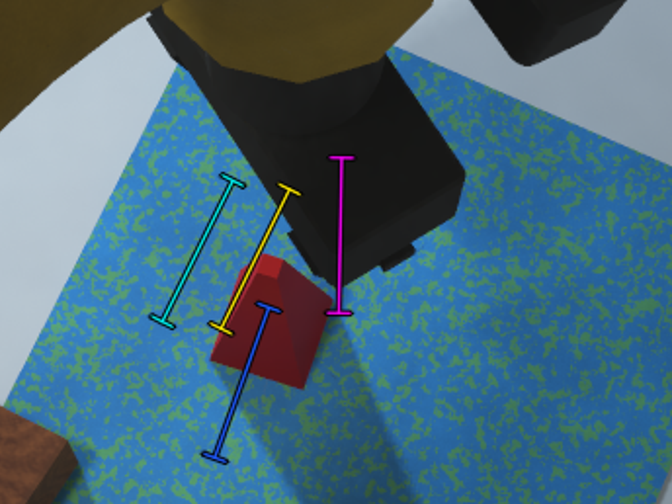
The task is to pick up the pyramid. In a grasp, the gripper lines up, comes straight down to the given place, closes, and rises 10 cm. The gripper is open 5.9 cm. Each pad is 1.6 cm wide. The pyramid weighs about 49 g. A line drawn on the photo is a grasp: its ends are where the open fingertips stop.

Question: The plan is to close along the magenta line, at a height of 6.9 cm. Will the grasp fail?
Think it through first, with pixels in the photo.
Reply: Open fingertips: (338, 313) and (341, 157)
Way in: clear.
Between the pads: nothing. They close 0.8 cm to the side of it.
Answer: Yes.
